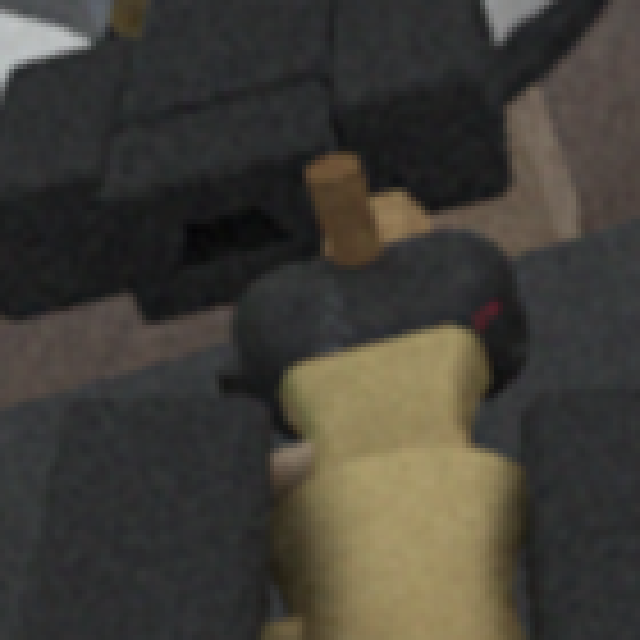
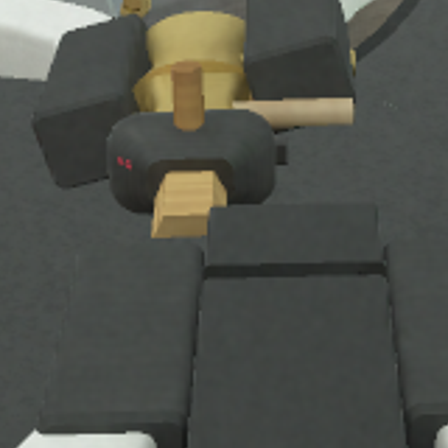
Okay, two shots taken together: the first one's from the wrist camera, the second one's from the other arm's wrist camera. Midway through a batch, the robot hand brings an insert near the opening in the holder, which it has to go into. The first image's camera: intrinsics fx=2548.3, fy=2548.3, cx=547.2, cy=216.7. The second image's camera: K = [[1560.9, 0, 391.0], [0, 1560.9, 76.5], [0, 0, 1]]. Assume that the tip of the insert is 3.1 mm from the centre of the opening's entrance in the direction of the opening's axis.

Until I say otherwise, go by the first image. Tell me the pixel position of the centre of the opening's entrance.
(230, 237)
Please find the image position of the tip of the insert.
(372, 213)
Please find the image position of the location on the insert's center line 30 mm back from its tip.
(396, 525)
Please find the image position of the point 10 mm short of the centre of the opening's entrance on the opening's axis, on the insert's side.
(220, 319)
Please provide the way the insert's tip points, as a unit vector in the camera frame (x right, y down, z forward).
[-0.10, -0.46, 0.88]
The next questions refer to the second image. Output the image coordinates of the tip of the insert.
(187, 225)
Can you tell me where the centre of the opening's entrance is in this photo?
(294, 249)
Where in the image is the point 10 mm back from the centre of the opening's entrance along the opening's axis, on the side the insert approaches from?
(293, 191)
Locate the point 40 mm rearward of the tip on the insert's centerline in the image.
(200, 61)
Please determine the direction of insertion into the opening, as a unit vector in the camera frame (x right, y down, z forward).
[0.06, 0.39, -0.92]
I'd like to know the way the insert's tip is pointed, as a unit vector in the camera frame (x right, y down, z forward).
[0.09, 0.34, -0.94]
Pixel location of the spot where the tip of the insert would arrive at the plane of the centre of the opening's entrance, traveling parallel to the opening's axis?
(185, 244)
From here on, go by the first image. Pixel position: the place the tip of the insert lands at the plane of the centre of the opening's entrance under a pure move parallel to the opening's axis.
(372, 190)
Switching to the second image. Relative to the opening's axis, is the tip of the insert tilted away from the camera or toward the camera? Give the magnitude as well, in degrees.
toward, 3°
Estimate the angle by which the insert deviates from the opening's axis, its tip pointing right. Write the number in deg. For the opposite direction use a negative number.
1
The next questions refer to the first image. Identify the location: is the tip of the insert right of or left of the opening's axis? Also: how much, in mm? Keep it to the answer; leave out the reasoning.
right, 7.7 mm
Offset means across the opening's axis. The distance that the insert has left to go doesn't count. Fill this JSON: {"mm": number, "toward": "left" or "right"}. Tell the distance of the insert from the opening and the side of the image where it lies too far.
{"mm": 7.7, "toward": "right"}
